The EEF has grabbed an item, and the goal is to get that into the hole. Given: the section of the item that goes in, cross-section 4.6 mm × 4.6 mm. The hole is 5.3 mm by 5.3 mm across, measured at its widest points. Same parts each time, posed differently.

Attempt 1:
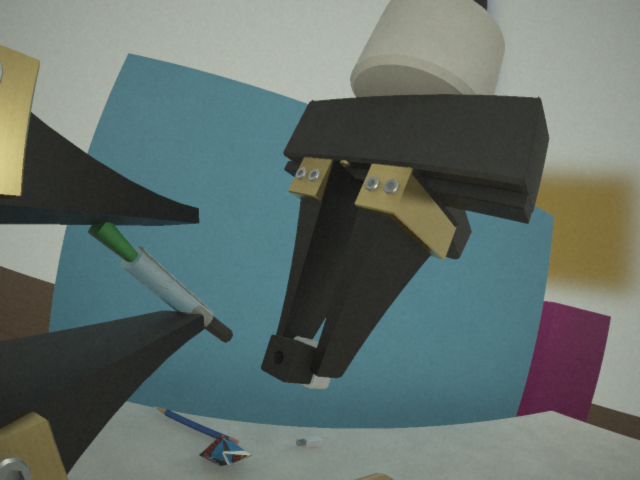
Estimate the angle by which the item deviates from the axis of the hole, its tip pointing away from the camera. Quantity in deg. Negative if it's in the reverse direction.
9.2

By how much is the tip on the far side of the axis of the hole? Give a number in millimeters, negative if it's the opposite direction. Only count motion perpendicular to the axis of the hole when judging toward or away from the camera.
0

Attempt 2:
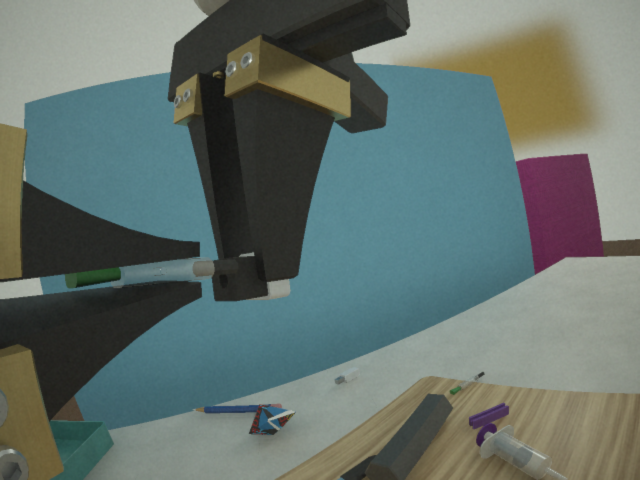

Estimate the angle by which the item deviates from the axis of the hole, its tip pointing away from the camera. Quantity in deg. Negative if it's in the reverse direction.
10.1

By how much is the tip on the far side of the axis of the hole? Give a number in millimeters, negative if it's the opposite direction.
-8
